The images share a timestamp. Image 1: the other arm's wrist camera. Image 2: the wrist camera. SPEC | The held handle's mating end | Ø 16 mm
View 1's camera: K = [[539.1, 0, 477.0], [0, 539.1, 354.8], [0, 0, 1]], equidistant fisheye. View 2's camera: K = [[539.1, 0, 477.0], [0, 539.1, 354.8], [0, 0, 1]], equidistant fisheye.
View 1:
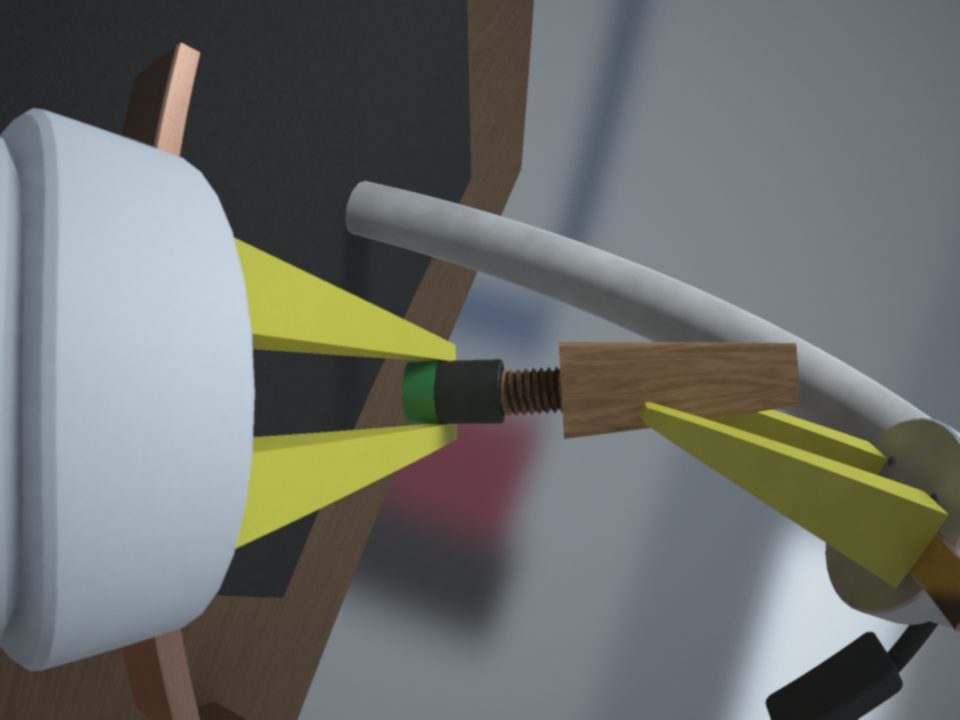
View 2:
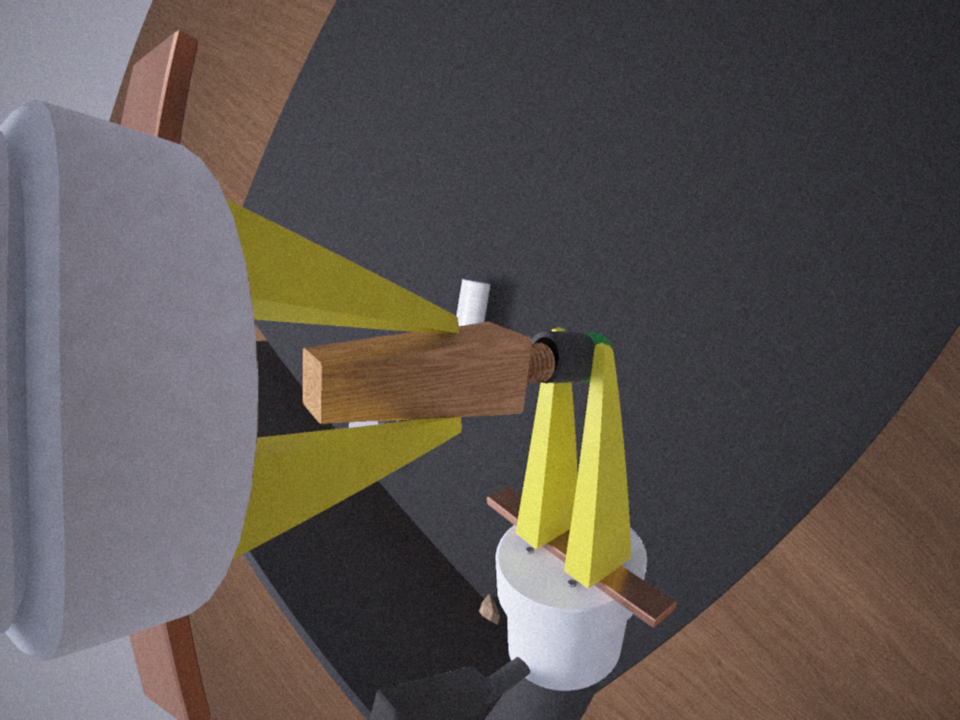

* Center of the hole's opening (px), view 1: [502, 391]
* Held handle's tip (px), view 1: [504, 392]
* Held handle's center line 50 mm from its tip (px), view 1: [655, 383]
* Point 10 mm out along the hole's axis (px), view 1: [532, 390]
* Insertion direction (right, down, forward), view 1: [-0.99, 0.03, 0.15]
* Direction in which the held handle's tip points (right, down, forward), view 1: [-0.97, 0.07, 0.23]
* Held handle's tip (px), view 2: [542, 362]
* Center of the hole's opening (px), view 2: [544, 357]
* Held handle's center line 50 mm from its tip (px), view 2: [436, 372]
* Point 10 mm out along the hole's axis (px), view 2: [526, 357]
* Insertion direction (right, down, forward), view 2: [0.79, 0.00, 0.61]
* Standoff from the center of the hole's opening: 1 mm
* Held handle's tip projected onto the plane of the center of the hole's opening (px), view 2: [544, 362]
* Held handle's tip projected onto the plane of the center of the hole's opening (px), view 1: [502, 392]

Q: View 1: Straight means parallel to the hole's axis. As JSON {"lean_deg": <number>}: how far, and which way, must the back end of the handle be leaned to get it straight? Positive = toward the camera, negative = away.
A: {"lean_deg": -5}

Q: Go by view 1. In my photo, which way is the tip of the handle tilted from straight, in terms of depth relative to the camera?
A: Away from the camera

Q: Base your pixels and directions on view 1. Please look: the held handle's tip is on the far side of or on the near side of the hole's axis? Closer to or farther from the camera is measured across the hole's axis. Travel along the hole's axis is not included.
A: Near side

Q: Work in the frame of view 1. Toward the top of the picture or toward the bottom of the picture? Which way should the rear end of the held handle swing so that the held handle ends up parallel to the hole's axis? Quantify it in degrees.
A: Down, 2°

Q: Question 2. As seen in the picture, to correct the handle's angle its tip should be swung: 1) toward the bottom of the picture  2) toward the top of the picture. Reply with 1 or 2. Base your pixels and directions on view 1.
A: 2

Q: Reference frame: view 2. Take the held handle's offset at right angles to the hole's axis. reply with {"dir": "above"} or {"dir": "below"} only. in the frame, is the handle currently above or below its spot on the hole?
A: {"dir": "below"}

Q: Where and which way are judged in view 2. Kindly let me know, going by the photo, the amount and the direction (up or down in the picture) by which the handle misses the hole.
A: Down, 2 mm
